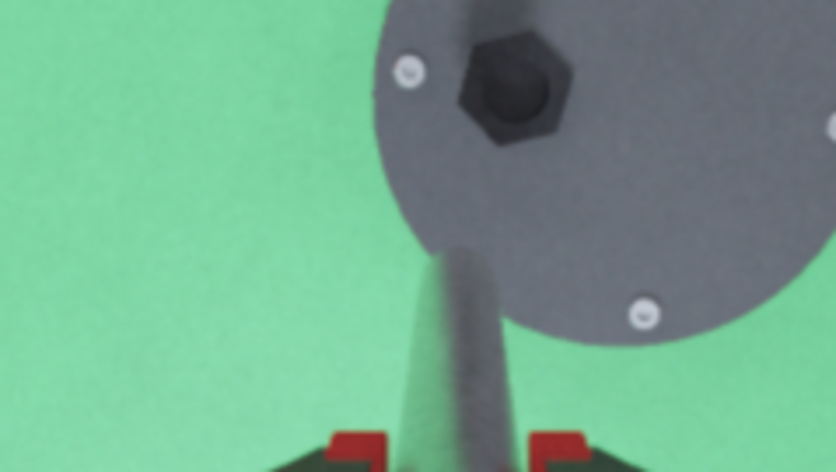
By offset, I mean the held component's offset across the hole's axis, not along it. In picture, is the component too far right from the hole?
No

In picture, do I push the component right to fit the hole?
Yes

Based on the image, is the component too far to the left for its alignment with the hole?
Yes

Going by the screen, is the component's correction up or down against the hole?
The correction is up on the screen.

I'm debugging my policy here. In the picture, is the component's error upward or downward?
Downward

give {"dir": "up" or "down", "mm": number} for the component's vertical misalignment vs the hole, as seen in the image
{"dir": "down", "mm": 32}

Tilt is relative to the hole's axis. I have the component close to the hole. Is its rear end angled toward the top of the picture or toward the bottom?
Bottom
